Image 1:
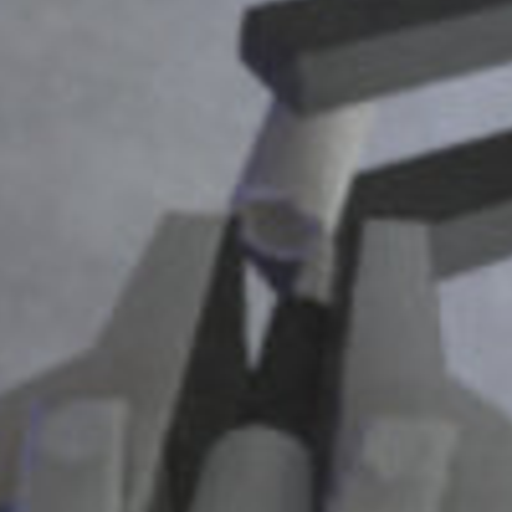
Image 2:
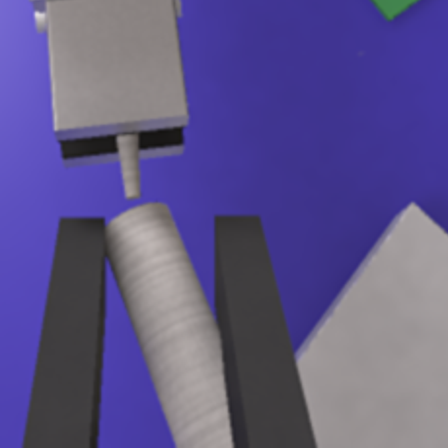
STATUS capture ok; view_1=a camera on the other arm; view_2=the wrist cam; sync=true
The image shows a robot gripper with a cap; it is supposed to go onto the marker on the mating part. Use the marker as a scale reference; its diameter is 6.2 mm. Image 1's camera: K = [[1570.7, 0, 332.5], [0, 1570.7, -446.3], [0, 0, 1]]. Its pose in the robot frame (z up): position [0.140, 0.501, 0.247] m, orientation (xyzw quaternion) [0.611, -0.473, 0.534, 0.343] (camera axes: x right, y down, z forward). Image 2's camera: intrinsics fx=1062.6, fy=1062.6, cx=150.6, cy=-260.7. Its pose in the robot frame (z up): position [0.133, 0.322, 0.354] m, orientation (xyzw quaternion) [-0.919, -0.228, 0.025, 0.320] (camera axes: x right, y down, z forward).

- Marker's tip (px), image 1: [322, 241]
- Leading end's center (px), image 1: [277, 226]
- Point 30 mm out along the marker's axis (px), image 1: [369, 51]
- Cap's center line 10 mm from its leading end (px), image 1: [311, 134]
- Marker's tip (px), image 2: [133, 197]
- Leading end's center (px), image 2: [133, 221]
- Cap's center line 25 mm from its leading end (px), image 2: [216, 433]
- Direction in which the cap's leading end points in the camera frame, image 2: [-0.38, -0.65, 0.65]
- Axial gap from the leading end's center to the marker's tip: 1.9 mm
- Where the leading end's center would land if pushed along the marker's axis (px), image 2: [131, 205]
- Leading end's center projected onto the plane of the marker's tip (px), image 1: [273, 240]

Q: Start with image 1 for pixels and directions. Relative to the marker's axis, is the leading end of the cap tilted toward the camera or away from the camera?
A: Away

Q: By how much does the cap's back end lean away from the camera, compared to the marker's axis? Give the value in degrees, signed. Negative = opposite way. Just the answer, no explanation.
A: -18

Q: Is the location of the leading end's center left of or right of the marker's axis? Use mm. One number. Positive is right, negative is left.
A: -4.1

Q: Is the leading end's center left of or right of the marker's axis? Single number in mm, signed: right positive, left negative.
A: -4.1

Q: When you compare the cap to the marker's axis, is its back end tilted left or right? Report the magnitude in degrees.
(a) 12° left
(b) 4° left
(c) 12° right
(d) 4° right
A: d

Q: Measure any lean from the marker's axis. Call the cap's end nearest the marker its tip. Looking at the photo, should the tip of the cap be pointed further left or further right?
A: It should be pointed further right.

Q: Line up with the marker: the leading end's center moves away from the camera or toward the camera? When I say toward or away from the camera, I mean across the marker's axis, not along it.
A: Toward

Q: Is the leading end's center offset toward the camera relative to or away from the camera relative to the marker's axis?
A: Away
